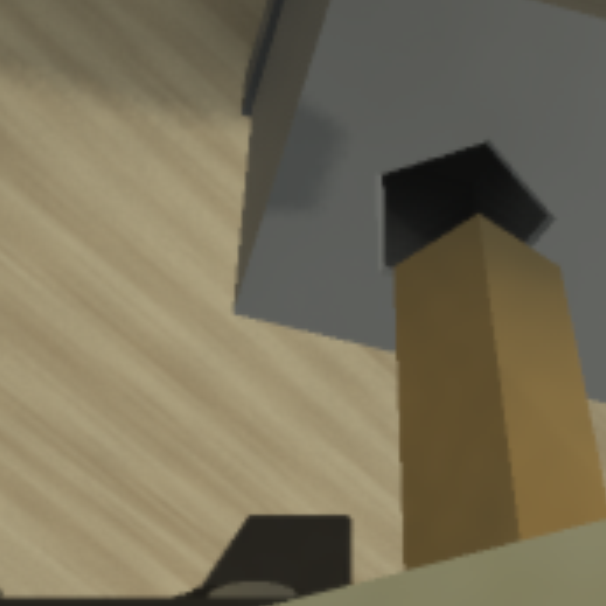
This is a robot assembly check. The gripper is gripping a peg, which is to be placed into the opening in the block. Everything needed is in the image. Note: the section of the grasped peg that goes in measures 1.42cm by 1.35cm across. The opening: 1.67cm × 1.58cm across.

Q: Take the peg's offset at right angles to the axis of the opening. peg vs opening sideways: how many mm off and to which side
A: 1.0 mm, right
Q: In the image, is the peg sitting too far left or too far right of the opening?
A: Right
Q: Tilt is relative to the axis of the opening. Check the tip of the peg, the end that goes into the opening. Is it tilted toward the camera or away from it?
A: Away from it
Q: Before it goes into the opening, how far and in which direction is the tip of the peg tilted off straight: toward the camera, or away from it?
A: 3° away from the camera
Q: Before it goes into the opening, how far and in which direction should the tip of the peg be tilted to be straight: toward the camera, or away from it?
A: 3° toward the camera
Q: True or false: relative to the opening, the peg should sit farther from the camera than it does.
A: True
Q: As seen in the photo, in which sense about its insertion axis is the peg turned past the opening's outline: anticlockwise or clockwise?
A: anticlockwise
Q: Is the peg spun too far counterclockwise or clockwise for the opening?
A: Counterclockwise
